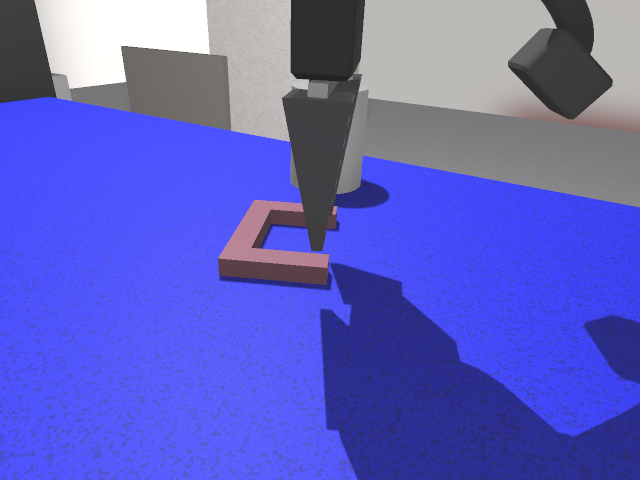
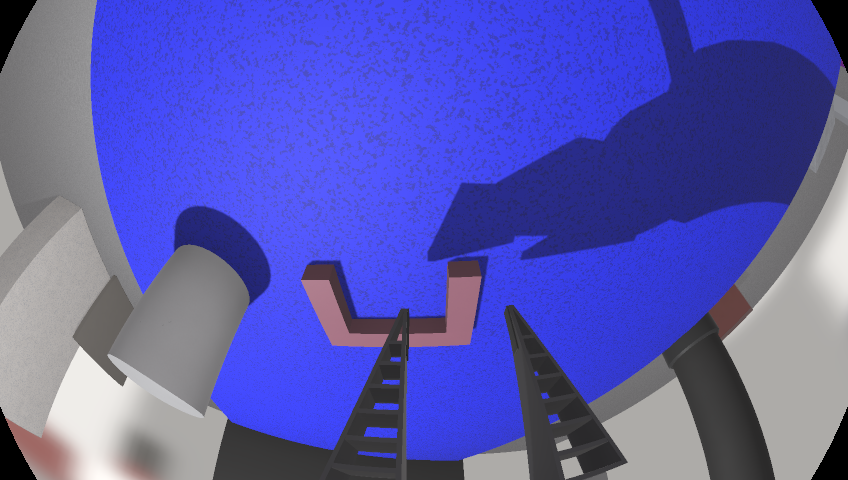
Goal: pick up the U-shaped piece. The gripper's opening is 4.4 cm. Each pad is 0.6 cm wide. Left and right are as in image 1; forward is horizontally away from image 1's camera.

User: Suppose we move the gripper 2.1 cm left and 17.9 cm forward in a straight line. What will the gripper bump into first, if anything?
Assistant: The solid steel cylinder
